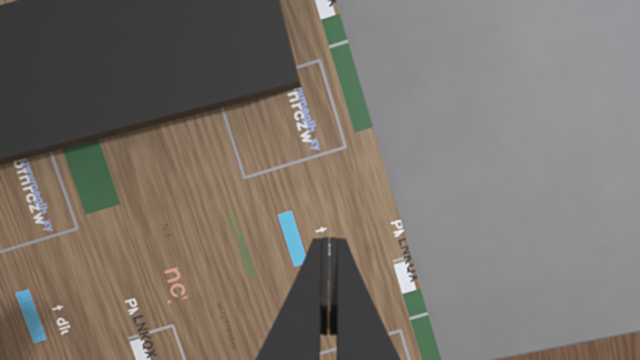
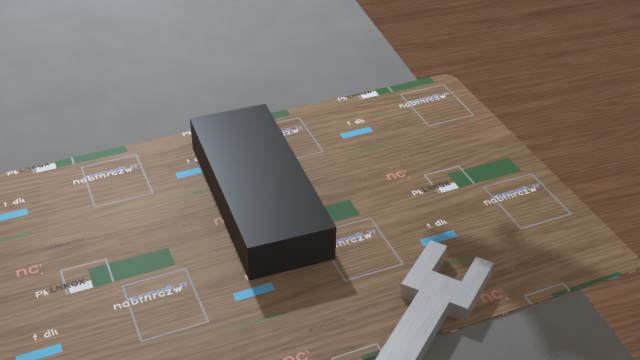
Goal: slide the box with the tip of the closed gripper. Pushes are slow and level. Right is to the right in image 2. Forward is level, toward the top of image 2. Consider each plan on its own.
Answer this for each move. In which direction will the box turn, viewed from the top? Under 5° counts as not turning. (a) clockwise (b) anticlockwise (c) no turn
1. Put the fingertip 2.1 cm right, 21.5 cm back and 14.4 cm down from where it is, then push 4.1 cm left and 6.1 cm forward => c
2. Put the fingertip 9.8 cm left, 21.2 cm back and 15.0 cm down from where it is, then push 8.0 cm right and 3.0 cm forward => b
